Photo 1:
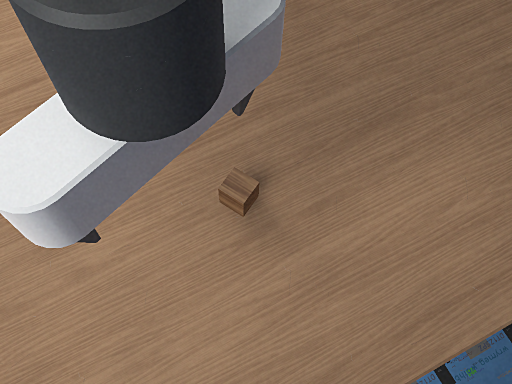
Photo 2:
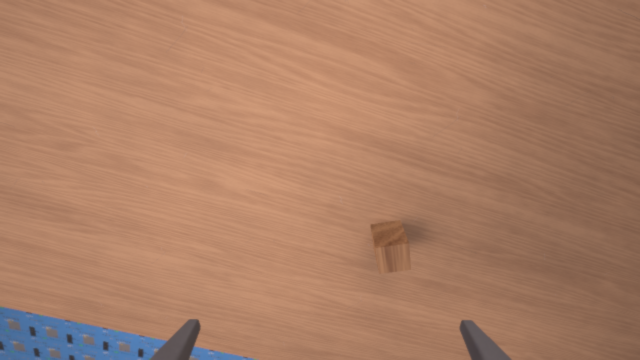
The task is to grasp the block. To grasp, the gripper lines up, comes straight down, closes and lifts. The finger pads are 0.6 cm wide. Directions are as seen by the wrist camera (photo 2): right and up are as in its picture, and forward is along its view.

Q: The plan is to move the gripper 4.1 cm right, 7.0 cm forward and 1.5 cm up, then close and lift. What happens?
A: It's held firmly, and lifts cleanly.

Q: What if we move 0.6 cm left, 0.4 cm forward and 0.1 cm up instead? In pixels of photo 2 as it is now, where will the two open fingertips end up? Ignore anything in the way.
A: (189, 315) and (441, 316)

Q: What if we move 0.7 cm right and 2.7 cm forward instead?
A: (234, 298) and (449, 298)

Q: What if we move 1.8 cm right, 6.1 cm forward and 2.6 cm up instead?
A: (267, 235) and (444, 234)

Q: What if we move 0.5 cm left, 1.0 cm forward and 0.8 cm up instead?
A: (197, 296) and (438, 296)

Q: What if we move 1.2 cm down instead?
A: (199, 351) and (460, 353)

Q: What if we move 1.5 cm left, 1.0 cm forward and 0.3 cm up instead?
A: (175, 306) and (416, 306)

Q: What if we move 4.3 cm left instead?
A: (100, 323) and (358, 324)
